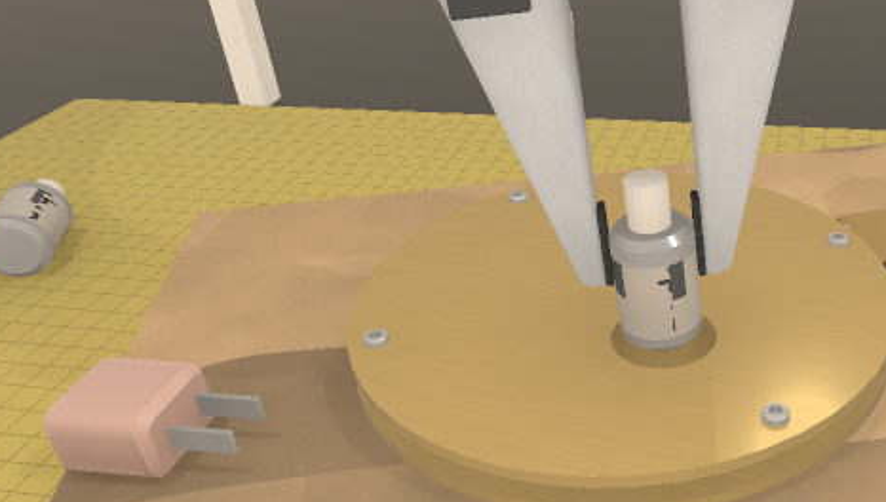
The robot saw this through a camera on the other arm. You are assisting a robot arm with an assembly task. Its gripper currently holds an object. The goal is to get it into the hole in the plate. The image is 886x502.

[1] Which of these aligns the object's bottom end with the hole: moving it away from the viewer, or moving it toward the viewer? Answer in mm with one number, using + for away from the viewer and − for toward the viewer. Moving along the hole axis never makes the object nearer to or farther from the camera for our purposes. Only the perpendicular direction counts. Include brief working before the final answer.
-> Bottom at (662, 331), hole at (663, 336)
Gap along the axis ≈ 1.3 mm
Pushed straight in, it lands at (663, 335)
Its miss has a component of 1.1 px away from the viewer
Scale that way ≈ 2.17 px/mm
Offset = 1.1 / 2.17 = 0.5 mm
Final answer: -0.5

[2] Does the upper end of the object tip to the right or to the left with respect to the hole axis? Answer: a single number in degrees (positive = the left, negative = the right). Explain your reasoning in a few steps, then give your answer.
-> Bottom at (662, 331)
30 mm back along its center line: (651, 232)
If it were straight, that would be at (659, 231)
The difference has a component of 8.5 px to the left
At about 4.06 px/mm, that's 8.5 / 4.06 = 2.1 mm
Its upper end leans asin(2.1 / 30) = 4° that way, so its bottom points to the right
Final answer: 4

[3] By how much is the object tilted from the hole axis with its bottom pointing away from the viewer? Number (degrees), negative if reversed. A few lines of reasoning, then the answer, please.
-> Bottom at (662, 331)
30 mm back along its center line: (651, 232)
If it were straight, that would be at (659, 231)
The difference has a component of 0.0 px away from the viewer
At about 1.96 px/mm, that's 0.0 / 1.96 = 0.0 mm
Its upper end leans asin(0.0 / 30) = 0° that way
Final answer: 0

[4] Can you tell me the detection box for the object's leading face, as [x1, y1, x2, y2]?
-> [630, 312, 695, 350]

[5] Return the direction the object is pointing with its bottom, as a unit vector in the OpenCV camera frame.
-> [0.10, 0.82, 0.57]

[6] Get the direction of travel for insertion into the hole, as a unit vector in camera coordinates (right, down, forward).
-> [0.03, 0.82, 0.57]

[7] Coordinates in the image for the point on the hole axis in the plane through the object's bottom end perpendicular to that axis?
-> (663, 332)
